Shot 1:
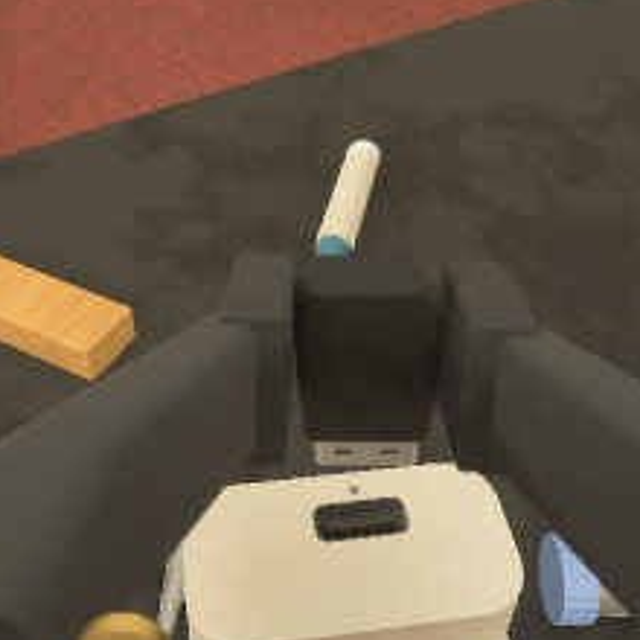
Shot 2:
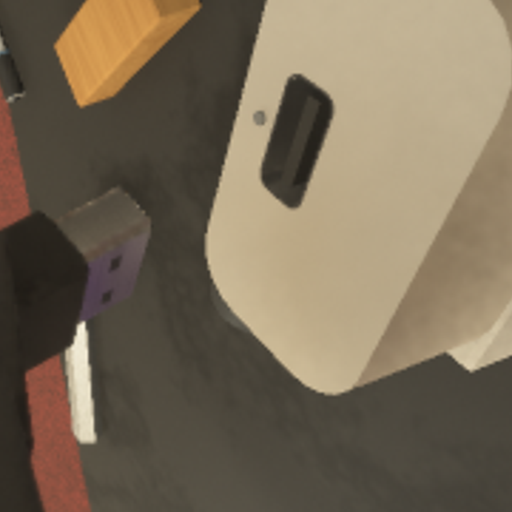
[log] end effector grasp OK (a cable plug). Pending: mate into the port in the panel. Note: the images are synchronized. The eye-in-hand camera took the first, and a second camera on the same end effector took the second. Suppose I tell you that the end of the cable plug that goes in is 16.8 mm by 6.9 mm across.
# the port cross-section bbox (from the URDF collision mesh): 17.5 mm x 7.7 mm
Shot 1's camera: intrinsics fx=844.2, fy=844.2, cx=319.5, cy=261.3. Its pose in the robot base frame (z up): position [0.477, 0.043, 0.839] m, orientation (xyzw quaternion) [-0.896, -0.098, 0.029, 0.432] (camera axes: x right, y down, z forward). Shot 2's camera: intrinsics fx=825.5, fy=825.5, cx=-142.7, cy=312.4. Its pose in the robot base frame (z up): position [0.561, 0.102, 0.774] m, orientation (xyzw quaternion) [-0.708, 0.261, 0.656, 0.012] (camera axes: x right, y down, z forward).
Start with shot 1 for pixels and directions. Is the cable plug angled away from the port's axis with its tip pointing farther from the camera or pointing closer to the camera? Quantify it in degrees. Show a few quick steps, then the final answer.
If it were straight, the cable plug would be seen about 39° from end-on
It's seen about 31° from end-on
Its back end leans 39 - 31 = 8° closer to the camera, so its tip points farther from the camera
Final answer: 8 degrees farther
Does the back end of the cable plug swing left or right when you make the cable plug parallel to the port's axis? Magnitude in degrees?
3 degrees right
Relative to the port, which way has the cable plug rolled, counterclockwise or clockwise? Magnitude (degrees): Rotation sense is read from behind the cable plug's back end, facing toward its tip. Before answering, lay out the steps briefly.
Across its tip, its midline runs from (315, 448) to (416, 447)
Matched to the port, that would run from (316, 455) to (414, 440)
So it's rolled about 10° clockwise
Final answer: 10 degrees clockwise
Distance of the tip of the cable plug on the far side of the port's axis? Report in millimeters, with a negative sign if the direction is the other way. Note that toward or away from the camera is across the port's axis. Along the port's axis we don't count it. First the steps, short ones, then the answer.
Shot 1: tip at (365, 448), port at (360, 519)
Shot 2: tip at (124, 244), port at (294, 144)
Let g be the gap along the axis, d the offset away from shot 1's camera, and s the offset to the right in shot 1
s ≈ -0.4 mm
In shot 1 it looks 11.4 mm out along the axis: 0.57 g + 0.82 d = 11.4
In shot 2 it looks 4.8 mm across the axis (down is positive): -0.89 d - 0.45 s = 4.8
Solving: g = 27.5 mm, d = -5.2 mm
Final answer: -5.2
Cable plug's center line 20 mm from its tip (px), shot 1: (366, 377)
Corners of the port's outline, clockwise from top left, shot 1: (312, 507), (400, 497), (409, 530), (318, 541)
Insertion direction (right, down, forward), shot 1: [-0.03, 0.78, 0.63]
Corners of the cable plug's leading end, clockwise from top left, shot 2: (116, 182), (155, 221), (131, 299), (98, 262)
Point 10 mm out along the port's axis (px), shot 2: (227, 167)
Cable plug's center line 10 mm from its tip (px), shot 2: (56, 281)
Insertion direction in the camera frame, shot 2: [0.94, -0.33, 0.14]
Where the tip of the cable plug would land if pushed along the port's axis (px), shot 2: (315, 176)
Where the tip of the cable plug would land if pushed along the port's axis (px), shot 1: (356, 542)
